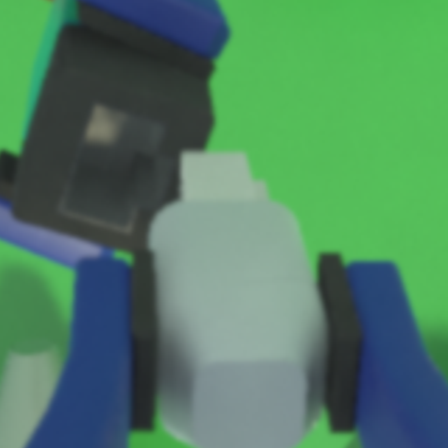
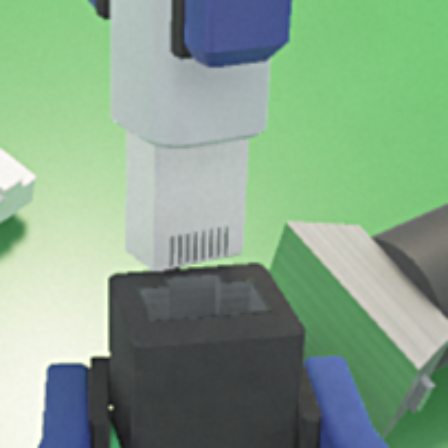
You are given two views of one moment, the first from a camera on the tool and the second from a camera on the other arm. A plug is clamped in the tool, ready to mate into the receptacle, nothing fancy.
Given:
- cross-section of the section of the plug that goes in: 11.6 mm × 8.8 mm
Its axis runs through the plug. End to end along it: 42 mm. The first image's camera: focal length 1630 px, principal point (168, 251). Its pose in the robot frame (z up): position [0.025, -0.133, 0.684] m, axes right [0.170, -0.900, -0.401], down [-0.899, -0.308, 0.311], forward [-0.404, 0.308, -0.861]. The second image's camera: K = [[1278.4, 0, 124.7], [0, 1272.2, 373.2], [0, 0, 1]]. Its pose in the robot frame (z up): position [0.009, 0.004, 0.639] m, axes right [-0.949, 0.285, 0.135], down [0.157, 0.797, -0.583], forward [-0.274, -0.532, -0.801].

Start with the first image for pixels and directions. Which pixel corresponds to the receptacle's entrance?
(112, 168)

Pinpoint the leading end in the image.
(211, 202)

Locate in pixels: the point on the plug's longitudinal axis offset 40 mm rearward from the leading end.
(246, 394)

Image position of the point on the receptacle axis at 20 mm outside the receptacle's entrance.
(111, 246)

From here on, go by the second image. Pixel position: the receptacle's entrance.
(202, 299)

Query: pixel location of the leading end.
(183, 254)

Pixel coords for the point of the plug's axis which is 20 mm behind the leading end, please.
(189, 81)

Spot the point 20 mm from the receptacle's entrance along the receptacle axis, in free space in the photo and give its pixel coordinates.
(208, 118)

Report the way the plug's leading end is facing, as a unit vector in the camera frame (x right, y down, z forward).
[-0.01, 0.88, 0.47]

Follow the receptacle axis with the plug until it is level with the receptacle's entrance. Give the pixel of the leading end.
(183, 256)

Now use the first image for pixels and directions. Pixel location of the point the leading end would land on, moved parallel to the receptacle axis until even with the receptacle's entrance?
(211, 201)

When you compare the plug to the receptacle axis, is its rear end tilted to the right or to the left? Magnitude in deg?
right, 1.2°

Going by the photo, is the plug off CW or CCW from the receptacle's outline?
It's off 17.8° CCW.

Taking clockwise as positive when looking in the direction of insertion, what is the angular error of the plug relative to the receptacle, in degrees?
-17.8°

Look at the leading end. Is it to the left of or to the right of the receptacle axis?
right

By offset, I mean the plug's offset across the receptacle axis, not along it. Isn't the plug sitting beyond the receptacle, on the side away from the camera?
Yes

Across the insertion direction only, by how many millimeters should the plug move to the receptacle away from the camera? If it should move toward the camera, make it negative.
-4 mm

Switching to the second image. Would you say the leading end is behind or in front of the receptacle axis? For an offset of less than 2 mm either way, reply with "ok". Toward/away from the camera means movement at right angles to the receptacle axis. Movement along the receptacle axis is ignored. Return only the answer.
behind

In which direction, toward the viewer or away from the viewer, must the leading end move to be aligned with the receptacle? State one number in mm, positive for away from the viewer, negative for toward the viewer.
-11
